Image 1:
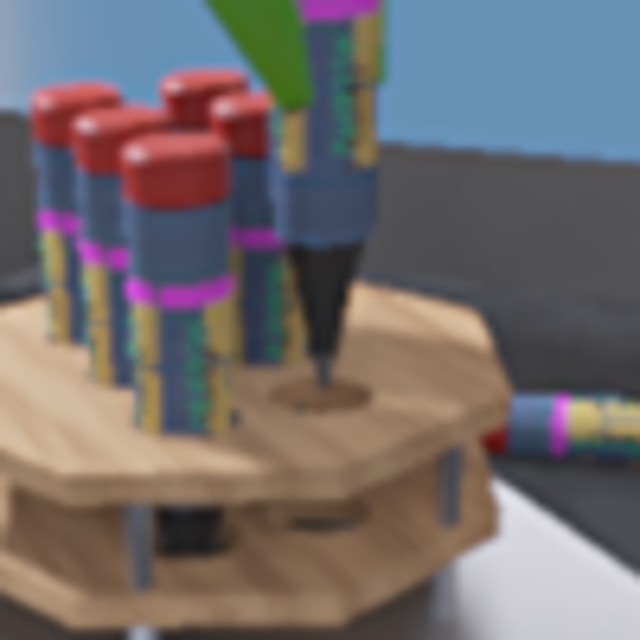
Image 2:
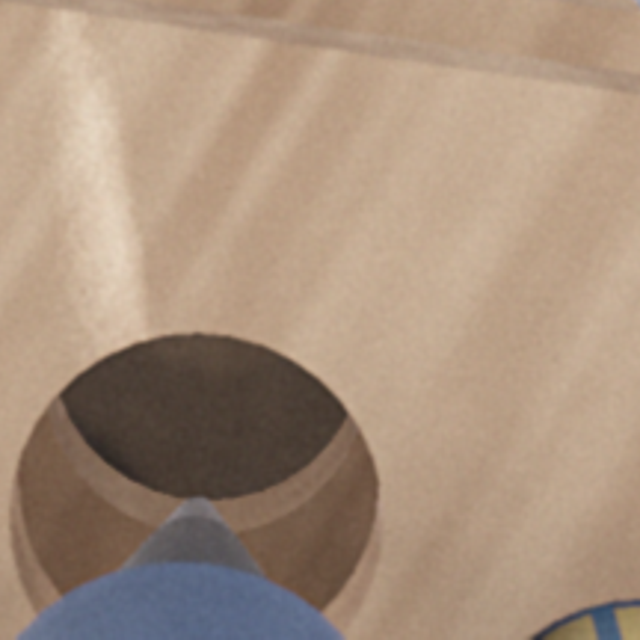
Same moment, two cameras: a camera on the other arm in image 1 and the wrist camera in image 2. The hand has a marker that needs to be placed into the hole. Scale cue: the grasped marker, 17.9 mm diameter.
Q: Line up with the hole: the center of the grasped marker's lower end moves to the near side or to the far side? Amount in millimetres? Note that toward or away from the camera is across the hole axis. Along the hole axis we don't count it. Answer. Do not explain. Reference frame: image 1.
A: 0 mm
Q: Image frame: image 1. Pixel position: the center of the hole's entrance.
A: (321, 395)
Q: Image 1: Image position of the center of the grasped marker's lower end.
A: (324, 390)
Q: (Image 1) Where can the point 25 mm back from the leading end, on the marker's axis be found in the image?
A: (324, 257)
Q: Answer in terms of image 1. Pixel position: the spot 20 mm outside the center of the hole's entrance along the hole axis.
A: (321, 290)
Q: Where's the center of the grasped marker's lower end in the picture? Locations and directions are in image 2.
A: (197, 514)
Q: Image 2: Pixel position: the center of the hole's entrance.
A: (196, 519)
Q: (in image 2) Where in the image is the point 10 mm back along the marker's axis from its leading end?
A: (192, 590)
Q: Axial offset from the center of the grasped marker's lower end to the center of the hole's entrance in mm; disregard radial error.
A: 1 mm
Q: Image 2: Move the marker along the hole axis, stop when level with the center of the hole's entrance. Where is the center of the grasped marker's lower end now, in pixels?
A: (197, 506)
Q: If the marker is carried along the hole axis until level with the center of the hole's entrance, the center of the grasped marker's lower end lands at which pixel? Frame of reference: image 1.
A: (324, 396)
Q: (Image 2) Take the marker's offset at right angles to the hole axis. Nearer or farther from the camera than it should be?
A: nearer
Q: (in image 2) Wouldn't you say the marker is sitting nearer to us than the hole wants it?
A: Yes
